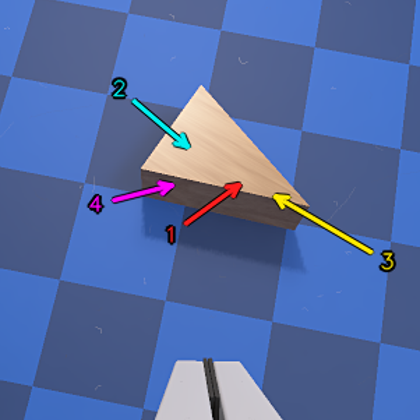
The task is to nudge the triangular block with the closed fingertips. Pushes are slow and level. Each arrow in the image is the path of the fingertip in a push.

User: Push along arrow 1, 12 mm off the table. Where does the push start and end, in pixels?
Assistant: From (186, 223) to (238, 185)

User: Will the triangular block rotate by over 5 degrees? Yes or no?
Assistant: Yes
